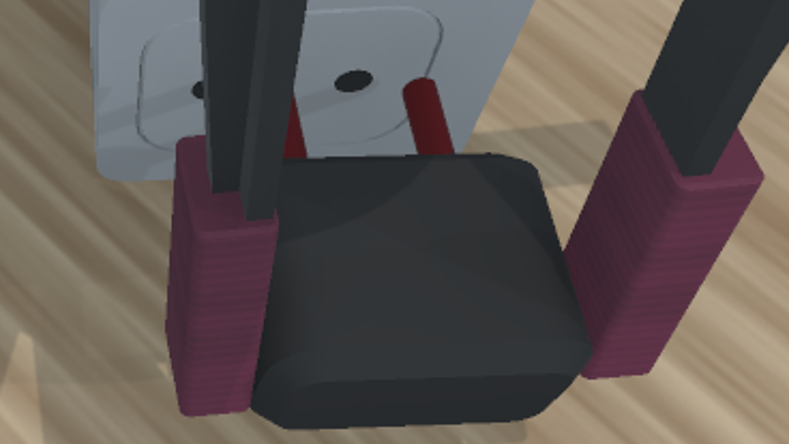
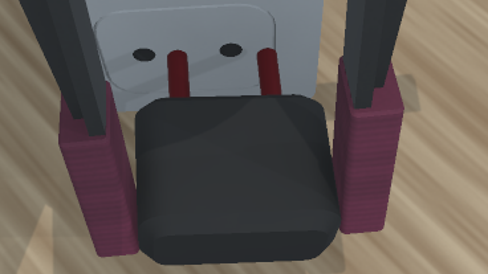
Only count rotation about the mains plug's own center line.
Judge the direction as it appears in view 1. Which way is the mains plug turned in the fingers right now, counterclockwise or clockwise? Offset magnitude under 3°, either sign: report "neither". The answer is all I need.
clockwise
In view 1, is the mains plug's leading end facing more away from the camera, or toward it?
away
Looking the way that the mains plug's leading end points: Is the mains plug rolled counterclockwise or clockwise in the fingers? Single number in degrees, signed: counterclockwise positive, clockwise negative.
-7
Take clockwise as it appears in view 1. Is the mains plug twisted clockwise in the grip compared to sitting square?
yes
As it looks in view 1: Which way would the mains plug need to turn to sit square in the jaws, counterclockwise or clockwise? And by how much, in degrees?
7° counterclockwise
